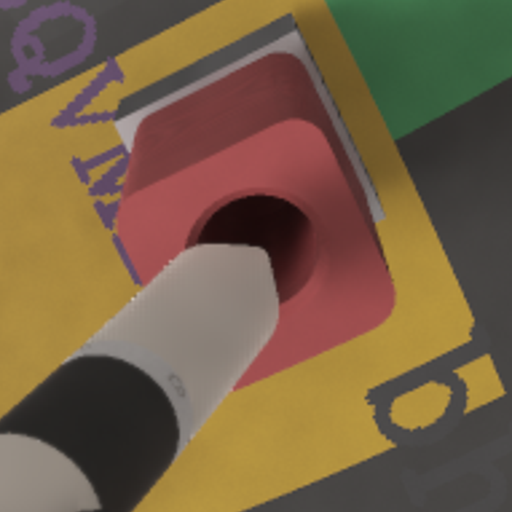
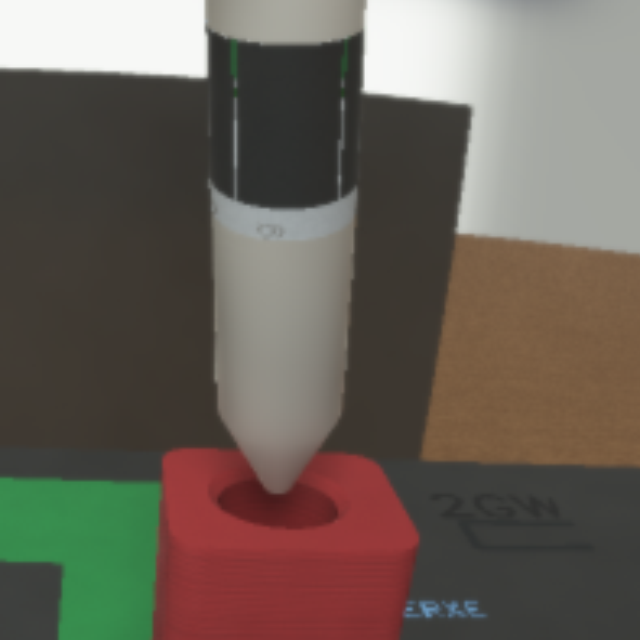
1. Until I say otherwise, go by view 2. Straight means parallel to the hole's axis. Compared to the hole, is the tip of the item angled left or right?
Right.
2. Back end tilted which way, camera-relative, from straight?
Toward the camera.
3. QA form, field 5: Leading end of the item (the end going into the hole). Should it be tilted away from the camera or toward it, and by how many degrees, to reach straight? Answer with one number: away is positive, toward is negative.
-20°
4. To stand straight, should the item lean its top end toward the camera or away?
away
